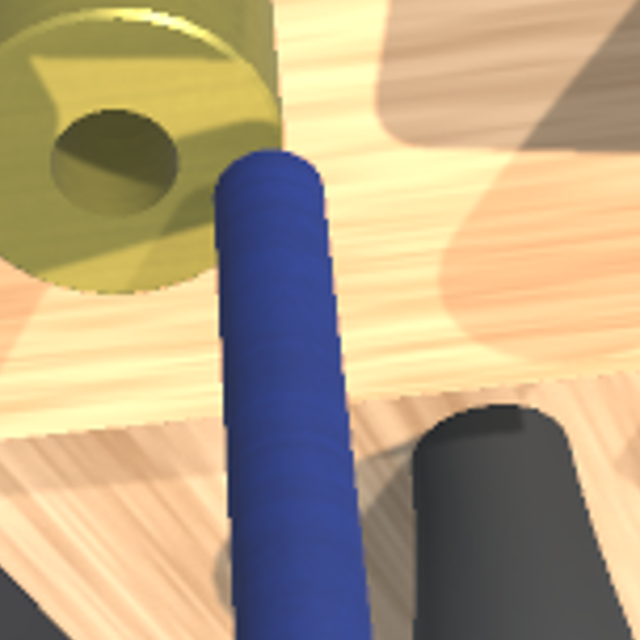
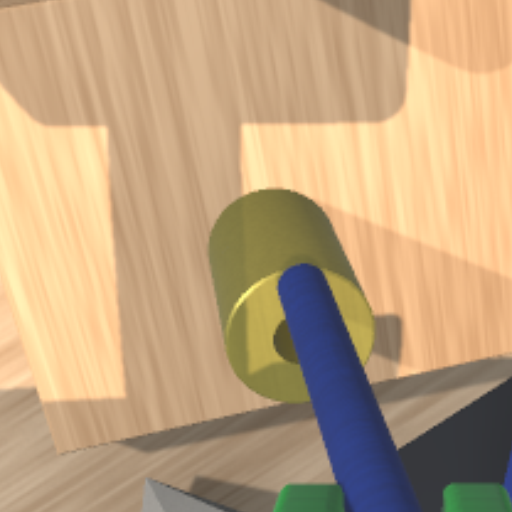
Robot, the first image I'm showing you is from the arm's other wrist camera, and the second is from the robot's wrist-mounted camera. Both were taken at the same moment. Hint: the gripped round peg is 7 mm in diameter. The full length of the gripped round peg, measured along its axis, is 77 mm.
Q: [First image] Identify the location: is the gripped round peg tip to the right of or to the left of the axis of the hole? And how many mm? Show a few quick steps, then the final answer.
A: Leading end at [268, 195], hole at [114, 164]
Gap along the axis ≈ 3.6 mm
Pushed straight in, it lands at [266, 162]
Its miss has a component of 151.6 px to the right
Scale that way ≈ 15.5 px/mm
Offset = 151.6 / 15.5 = 9.8 mm
So: right, 9.8 mm
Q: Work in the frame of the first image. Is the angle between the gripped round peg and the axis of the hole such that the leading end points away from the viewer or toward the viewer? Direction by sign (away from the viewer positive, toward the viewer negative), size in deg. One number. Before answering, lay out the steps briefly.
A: If it were straight, the gripped round peg would be seen about 37° from end-on
It's seen about 37° from end-on
Its back end leans 37 - 37 = 0°
So: 0
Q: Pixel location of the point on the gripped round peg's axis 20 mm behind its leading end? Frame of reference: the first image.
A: [285, 411]
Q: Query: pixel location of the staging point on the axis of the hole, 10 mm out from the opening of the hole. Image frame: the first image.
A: [113, 262]
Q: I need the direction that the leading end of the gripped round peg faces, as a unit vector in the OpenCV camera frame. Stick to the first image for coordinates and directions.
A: [0.01, -0.75, 0.66]
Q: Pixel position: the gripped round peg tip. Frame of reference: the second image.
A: [302, 287]
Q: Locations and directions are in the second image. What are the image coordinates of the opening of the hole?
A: [301, 338]
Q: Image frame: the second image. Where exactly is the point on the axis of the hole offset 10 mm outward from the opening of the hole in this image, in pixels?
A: [312, 370]
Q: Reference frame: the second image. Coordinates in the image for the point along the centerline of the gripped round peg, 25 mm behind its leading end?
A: [333, 372]
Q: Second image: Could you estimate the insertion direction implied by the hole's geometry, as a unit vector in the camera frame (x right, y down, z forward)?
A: [-0.22, -0.44, 0.87]
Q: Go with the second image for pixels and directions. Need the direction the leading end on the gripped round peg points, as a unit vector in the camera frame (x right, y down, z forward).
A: [-0.22, -0.44, 0.87]
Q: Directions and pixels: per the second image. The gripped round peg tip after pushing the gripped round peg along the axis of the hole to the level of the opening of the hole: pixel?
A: [298, 276]
